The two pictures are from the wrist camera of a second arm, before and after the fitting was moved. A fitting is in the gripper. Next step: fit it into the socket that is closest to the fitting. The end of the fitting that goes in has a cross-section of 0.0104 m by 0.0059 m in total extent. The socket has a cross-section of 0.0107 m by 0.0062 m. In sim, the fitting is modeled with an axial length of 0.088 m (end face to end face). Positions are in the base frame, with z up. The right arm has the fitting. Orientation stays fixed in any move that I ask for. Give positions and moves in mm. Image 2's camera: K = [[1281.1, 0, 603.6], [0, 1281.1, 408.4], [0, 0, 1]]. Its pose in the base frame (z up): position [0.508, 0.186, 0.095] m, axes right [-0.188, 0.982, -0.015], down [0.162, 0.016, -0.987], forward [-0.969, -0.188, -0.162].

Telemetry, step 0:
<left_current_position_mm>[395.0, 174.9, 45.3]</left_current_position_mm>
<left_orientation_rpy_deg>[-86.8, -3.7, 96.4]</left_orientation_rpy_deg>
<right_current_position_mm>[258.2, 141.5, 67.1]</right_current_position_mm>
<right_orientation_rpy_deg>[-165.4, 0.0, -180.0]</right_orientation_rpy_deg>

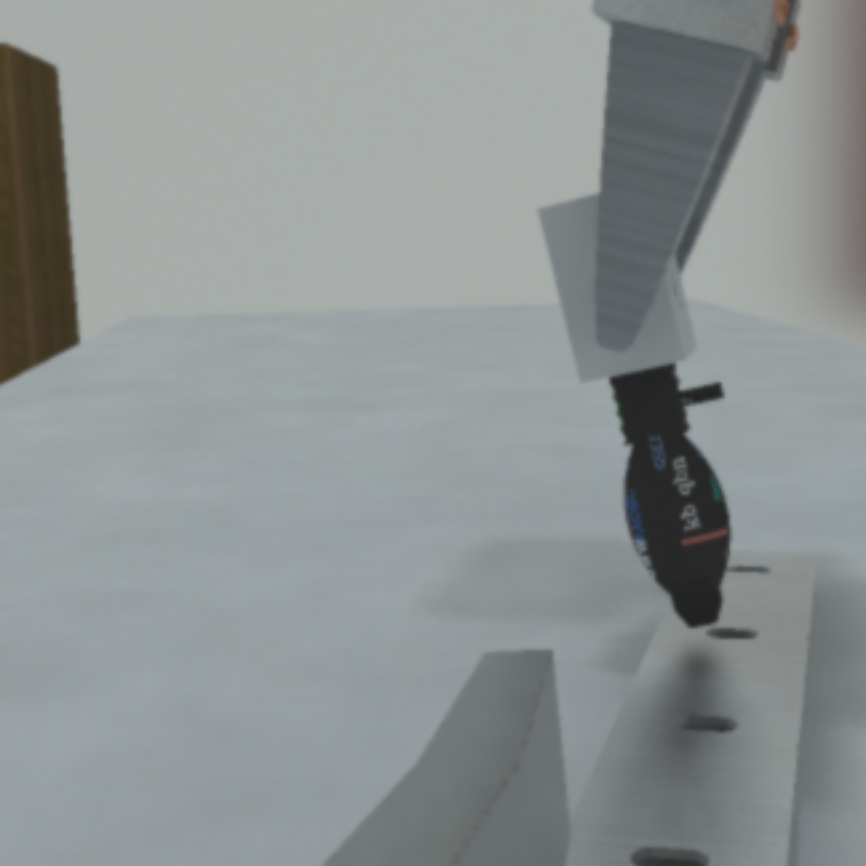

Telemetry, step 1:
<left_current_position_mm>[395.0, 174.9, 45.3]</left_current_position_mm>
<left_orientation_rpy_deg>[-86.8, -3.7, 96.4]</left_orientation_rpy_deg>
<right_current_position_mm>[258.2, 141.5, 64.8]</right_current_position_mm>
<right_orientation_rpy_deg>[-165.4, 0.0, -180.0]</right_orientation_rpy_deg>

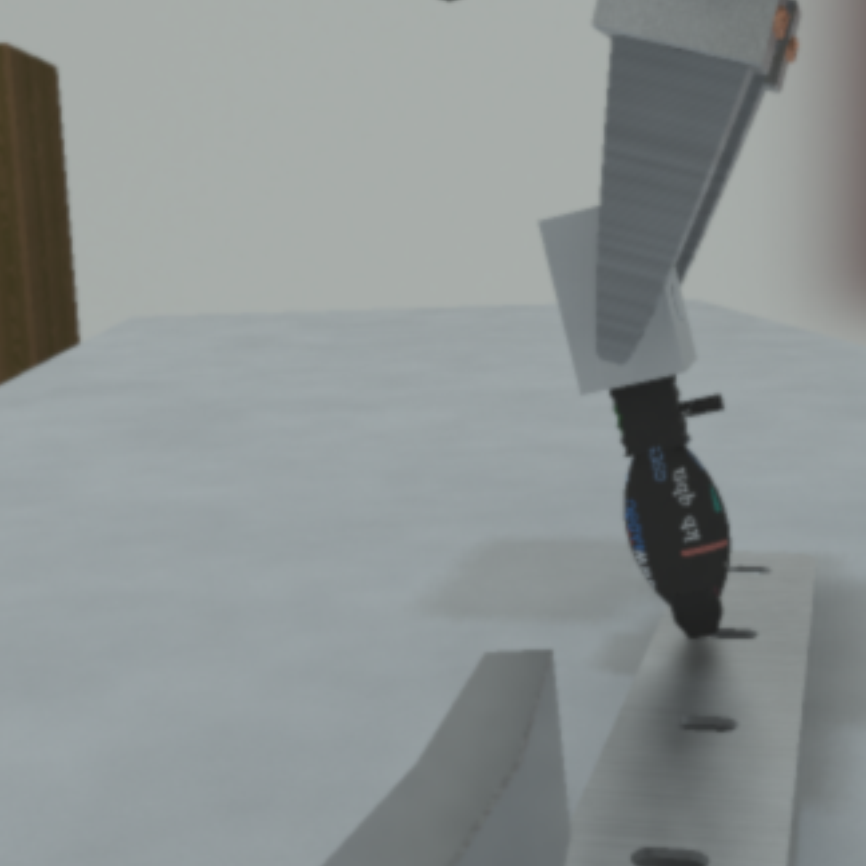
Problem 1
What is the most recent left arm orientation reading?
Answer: [-86.8, -3.7, 96.4]
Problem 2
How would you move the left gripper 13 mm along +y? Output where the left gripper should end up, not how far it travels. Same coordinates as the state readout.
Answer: [395.0, 187.9, 45.3]
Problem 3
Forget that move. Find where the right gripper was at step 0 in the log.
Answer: [258.2, 141.5, 67.1]
